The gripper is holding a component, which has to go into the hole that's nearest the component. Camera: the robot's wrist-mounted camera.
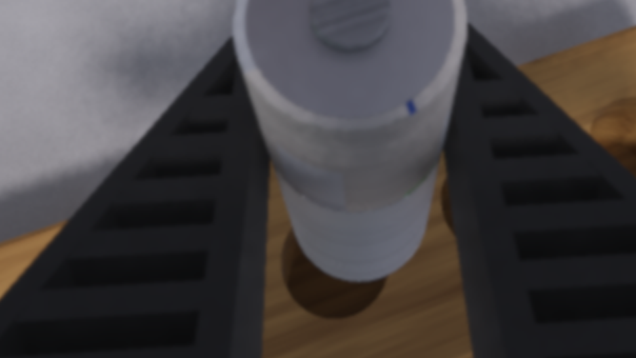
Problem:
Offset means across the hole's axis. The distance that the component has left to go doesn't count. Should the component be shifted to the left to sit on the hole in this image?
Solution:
Yes
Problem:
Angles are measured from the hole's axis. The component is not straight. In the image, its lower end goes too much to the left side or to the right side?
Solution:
right
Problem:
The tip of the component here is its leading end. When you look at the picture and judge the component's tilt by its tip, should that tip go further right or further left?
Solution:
The tip should go further left.
